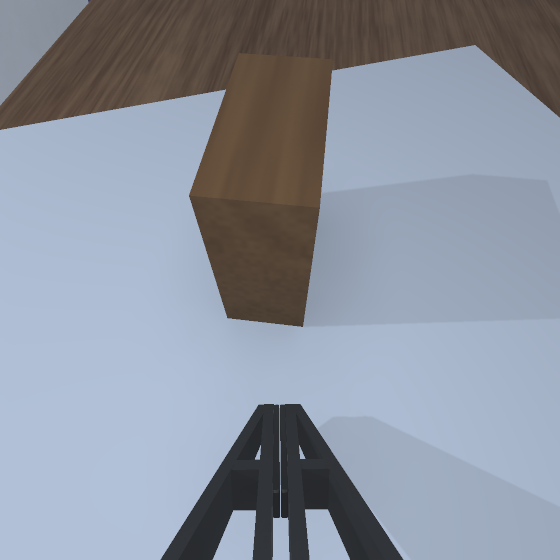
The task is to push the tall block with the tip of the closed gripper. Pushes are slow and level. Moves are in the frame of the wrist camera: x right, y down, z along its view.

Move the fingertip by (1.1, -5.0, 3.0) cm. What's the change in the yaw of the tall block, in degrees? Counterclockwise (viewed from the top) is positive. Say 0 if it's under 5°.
16

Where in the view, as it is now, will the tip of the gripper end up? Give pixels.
(306, 259)

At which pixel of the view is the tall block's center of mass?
(274, 203)

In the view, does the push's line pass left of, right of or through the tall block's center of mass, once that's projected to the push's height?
Right of it
